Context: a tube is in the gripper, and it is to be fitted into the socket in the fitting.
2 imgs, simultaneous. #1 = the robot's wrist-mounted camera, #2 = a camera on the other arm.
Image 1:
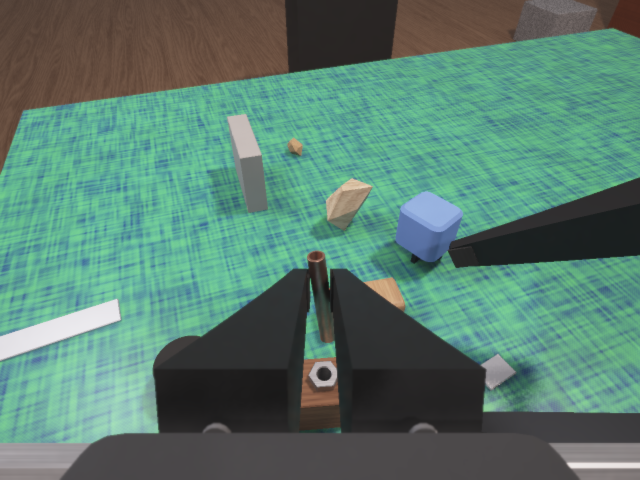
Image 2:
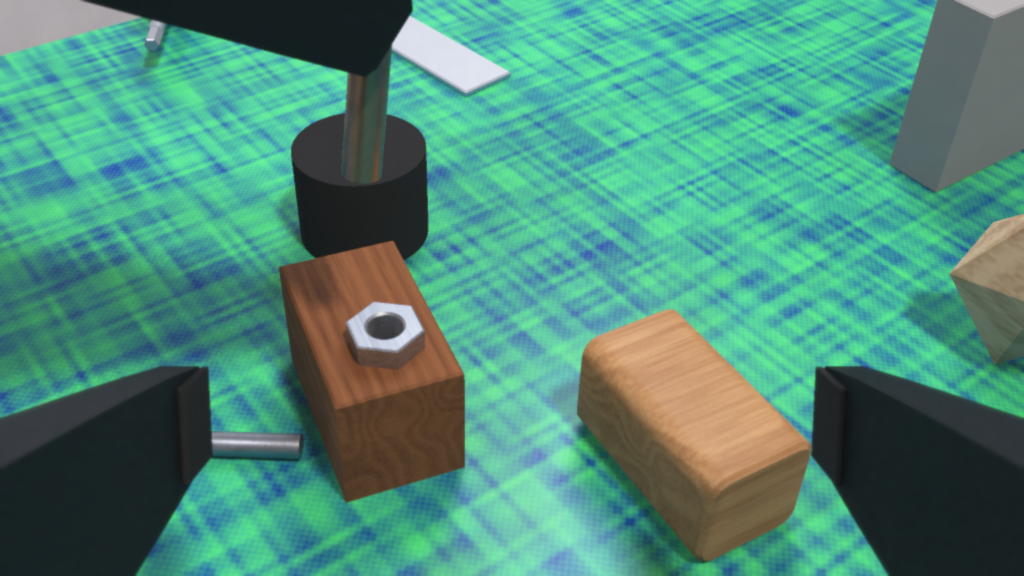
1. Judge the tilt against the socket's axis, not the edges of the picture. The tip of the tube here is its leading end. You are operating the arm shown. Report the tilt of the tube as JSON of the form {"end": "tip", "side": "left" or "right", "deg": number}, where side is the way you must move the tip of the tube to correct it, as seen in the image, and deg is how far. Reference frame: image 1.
{"end": "tip", "side": "left", "deg": 6.7}

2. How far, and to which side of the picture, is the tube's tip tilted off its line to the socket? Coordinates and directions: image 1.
6.7° to the right

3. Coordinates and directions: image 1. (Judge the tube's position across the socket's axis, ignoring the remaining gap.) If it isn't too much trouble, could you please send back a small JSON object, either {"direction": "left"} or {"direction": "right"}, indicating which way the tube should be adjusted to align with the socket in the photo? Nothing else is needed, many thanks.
{"direction": "left"}

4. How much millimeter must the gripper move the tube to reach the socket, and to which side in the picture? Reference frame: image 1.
1.6 mm to the left

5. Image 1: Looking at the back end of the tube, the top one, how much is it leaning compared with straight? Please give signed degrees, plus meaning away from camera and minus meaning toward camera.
+8.6°

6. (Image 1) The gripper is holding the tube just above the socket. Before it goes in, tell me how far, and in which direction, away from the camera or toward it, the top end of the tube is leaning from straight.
8.6 degrees, away from the camera

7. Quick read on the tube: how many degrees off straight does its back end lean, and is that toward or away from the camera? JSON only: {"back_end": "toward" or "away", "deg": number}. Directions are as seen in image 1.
{"back_end": "away", "deg": 8.6}

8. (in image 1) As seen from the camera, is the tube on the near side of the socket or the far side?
near
